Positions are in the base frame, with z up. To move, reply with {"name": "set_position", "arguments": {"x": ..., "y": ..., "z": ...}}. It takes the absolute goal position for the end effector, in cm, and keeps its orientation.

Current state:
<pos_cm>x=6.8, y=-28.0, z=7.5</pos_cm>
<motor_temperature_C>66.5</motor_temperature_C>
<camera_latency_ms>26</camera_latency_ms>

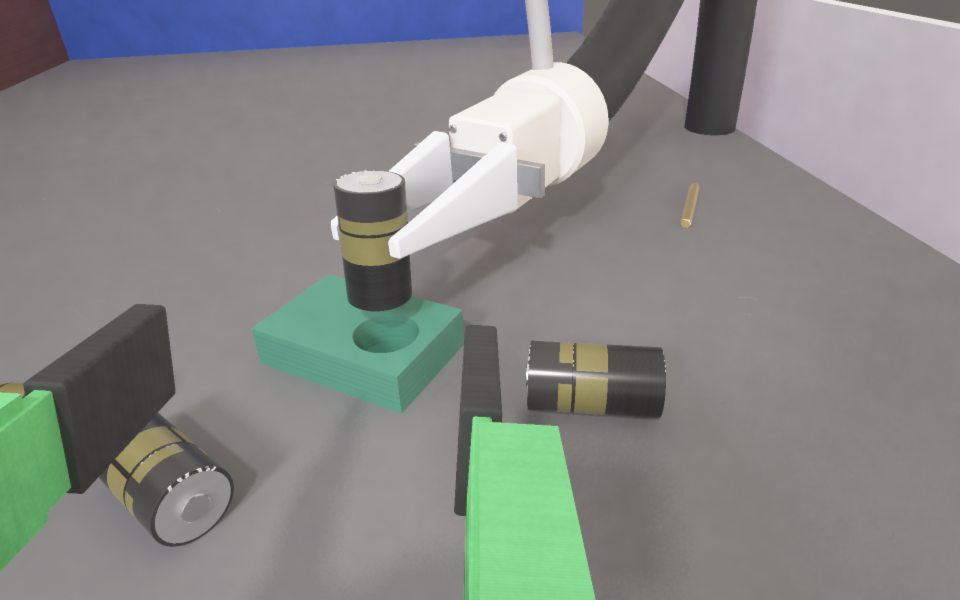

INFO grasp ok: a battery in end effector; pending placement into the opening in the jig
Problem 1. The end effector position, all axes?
x=6.8, y=-28.0, z=7.5
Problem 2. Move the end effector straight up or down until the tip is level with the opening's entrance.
{"name": "set_position", "arguments": {"x": 6.8, "y": -28.0, "z": 5.8}}
